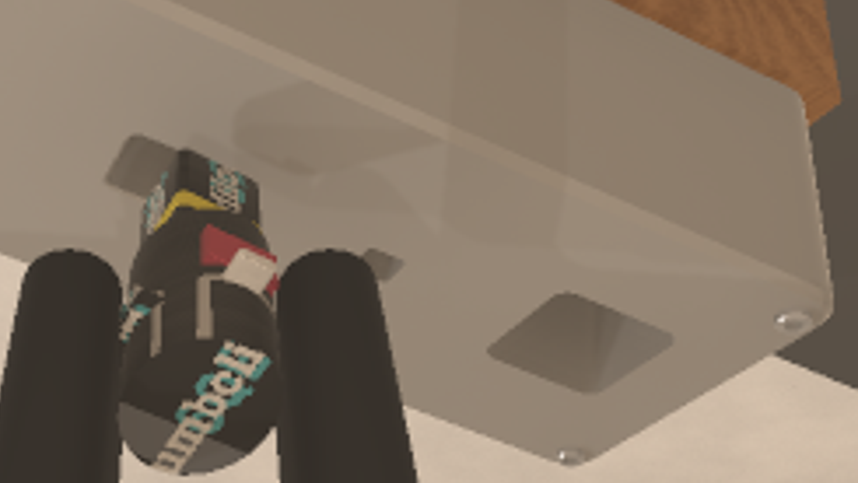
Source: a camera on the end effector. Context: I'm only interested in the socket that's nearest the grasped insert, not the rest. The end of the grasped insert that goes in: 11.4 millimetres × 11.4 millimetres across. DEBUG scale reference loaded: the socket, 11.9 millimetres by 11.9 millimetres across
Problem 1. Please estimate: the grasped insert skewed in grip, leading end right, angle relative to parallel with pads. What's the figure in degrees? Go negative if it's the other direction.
0
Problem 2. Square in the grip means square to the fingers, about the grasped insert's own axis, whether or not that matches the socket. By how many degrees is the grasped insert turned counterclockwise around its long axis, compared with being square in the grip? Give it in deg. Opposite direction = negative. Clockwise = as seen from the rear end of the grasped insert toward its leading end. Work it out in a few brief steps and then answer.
Across its leading end, its midline runs from (166, 176) to (232, 208)
Square in the fingers, that would run from (161, 192) to (237, 192)
So it's rolled about 29° clockwise
Answer: -29
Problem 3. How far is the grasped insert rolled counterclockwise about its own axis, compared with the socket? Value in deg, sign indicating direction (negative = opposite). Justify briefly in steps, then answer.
Across its leading end, its midline runs from (166, 176) to (232, 208)
Matched to the socket, that would run from (164, 178) to (233, 205)
So it's rolled about 5° clockwise
Answer: -5
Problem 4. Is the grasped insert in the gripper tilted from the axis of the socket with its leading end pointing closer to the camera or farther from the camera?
Farther
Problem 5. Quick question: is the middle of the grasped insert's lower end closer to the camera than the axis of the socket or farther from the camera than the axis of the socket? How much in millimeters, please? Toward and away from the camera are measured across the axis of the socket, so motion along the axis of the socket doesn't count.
Closer, 7.2 mm
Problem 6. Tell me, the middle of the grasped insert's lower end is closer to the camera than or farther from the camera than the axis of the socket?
Closer
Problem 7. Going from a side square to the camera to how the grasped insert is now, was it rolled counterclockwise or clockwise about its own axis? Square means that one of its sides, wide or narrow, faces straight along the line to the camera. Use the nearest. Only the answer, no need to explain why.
Clockwise
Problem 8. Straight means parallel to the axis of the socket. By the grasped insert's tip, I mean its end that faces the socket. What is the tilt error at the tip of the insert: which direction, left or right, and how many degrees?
Left, 6°
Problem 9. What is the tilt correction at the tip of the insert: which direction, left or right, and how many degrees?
Right, 6°
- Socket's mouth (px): (158, 176)
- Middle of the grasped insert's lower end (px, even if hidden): (199, 192)
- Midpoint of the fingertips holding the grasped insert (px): (199, 335)
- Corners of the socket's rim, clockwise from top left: (132, 133), (216, 167), (183, 216), (103, 184)
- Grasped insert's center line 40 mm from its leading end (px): (199, 397)
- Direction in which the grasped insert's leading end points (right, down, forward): [0.00, -0.60, 0.80]
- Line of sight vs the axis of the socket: 50 degrees
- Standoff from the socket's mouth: 6.9 mm
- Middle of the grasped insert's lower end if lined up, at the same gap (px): (148, 216)
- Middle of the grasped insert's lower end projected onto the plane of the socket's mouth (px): (208, 152)
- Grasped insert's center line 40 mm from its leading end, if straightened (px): (136, 471)
